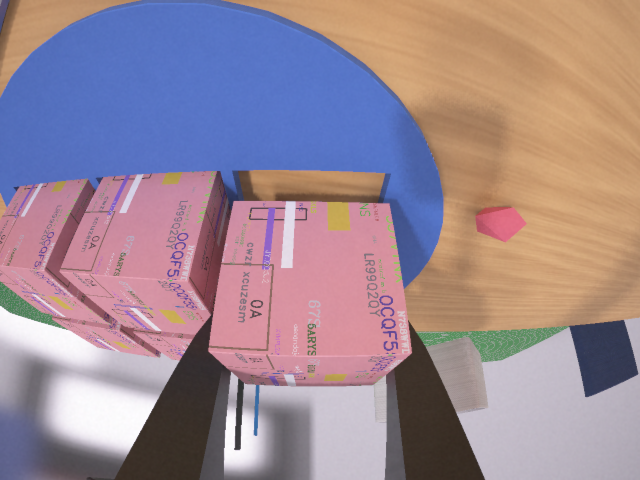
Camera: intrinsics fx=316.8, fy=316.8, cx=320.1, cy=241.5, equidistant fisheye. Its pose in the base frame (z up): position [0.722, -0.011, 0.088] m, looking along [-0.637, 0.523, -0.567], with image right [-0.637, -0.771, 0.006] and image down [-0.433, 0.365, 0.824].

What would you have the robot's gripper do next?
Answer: It's lined up and straight, so slide it straight in.
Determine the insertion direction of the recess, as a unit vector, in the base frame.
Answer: [0.00, 0.00, -1.00]
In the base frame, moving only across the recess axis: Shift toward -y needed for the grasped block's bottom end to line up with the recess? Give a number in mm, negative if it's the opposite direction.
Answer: 0.3
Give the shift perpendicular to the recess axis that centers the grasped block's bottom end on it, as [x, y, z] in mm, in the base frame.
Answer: [0.7, -0.3, 0.0]
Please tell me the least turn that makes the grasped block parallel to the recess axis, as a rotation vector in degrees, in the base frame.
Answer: [0, 0, 0]
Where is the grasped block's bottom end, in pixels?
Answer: [310, 245]
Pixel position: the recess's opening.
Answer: [310, 220]
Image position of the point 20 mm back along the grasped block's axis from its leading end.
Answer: [310, 291]
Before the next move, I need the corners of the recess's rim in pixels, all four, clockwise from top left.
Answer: [232, 170], [391, 173], [367, 257], [252, 255]
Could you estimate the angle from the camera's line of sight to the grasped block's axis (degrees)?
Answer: 56
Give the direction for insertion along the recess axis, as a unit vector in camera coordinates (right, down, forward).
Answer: [-0.01, -0.82, 0.57]
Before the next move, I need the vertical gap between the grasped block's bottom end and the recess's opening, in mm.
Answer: 11.5
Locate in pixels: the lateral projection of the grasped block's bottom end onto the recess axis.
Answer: [310, 244]
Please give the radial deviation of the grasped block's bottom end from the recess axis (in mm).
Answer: 0.8
